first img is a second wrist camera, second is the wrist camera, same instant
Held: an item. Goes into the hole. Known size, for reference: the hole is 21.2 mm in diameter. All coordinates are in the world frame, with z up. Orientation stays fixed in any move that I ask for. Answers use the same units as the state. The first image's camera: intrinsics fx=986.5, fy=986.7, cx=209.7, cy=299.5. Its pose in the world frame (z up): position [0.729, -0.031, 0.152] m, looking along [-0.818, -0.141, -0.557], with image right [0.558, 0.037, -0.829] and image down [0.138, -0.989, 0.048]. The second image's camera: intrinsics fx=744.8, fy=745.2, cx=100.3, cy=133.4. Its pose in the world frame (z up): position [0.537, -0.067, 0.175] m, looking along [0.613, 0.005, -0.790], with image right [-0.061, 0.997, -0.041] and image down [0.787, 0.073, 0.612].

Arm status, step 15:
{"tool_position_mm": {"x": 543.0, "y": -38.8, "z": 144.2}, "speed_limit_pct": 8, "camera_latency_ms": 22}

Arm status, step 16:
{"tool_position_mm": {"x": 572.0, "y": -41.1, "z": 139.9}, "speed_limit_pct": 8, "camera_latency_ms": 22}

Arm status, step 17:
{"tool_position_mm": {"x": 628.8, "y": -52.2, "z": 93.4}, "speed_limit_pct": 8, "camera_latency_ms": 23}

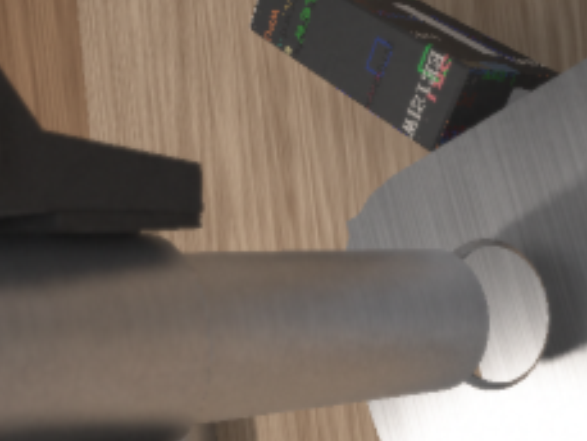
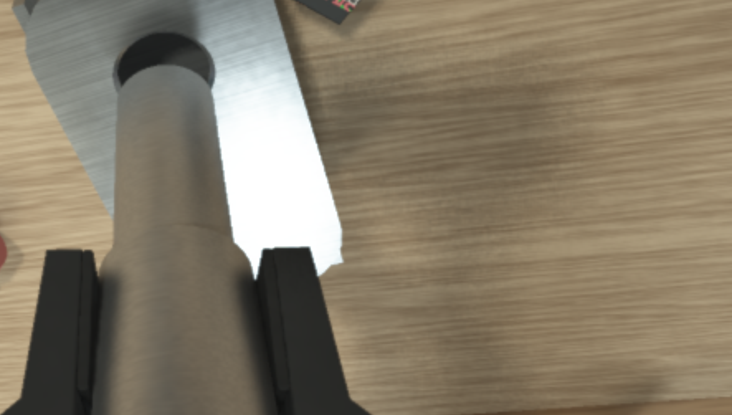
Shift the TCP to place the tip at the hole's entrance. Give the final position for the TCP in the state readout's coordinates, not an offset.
{"x": 628.7, "y": -52.2, "z": 81.8}
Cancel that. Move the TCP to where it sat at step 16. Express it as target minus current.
{"x": -56.8, "y": 11.1, "z": 46.5}
